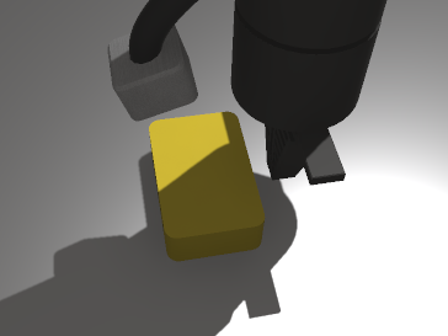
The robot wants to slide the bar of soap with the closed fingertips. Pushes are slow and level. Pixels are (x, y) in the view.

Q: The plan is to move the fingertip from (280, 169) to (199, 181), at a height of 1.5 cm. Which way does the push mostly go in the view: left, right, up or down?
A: left

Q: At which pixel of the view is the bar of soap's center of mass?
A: (203, 182)

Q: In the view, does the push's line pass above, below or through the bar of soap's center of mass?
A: Through it

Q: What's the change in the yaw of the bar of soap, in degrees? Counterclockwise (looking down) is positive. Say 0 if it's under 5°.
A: 0
